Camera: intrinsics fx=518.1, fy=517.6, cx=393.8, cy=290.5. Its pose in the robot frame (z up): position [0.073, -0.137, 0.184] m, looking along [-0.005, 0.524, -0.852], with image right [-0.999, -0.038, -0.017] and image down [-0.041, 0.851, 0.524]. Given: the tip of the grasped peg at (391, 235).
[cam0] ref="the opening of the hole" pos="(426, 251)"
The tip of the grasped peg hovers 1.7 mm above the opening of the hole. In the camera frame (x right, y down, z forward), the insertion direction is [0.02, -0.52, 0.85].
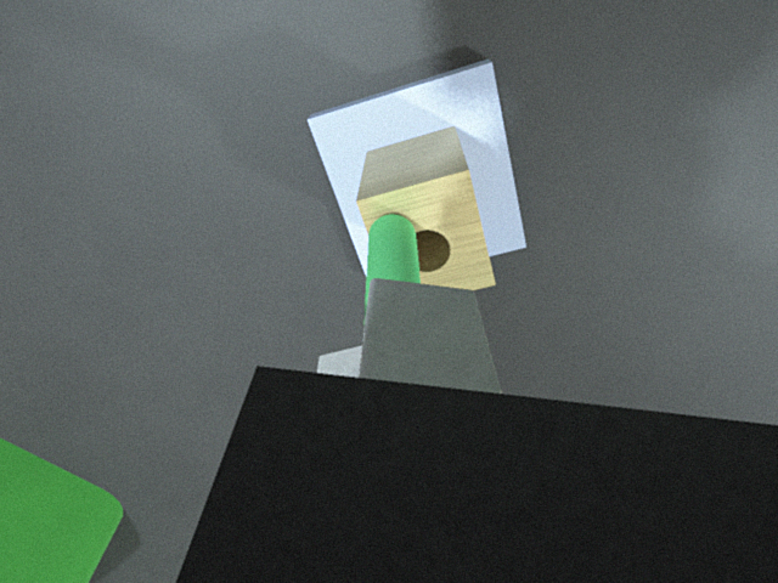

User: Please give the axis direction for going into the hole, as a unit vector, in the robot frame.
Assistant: [0.00, 0.00, -1.00]
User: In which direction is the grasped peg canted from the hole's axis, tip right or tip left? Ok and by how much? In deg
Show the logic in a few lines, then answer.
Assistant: Tip at (391, 235)
10 mm back along its center line: (392, 257)
If it were straight, that would be at (391, 255)
The difference has a component of 1.5 px right
At about 4.44 px/mm, that's 1.5 / 4.44 = 0.3 mm
Its back end leans asin(0.3 / 10) = 2° that way, so its tip points left
=> left, 2°
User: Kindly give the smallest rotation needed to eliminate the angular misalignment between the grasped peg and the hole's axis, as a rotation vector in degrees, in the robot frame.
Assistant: [3, 2, 0]
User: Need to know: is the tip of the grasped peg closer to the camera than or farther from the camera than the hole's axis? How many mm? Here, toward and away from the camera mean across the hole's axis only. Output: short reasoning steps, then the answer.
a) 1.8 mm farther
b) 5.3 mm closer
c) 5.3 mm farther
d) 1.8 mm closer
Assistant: Tip at (391, 235), hole at (426, 251)
Gap along the axis ≈ 1.7 mm
Pushed straight in, it lands at (392, 232)
Its miss has a component of 19.5 px closer to the camera
Scale that way ≈ 3.66 px/mm
Offset = 19.5 / 3.66 = 5.3 mm
=> b
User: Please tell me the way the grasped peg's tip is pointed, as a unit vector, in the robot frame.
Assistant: [0.04, -0.06, -1.00]
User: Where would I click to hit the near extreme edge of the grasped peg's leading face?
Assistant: (391, 214)
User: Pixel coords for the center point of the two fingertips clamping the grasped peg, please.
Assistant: (403, 390)
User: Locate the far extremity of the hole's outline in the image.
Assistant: (426, 272)
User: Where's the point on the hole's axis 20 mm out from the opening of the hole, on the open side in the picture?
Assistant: (430, 293)
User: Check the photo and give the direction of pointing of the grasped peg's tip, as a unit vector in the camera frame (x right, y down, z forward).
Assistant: [-0.02, -0.57, 0.82]
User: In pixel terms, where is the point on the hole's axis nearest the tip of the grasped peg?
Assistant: (427, 254)
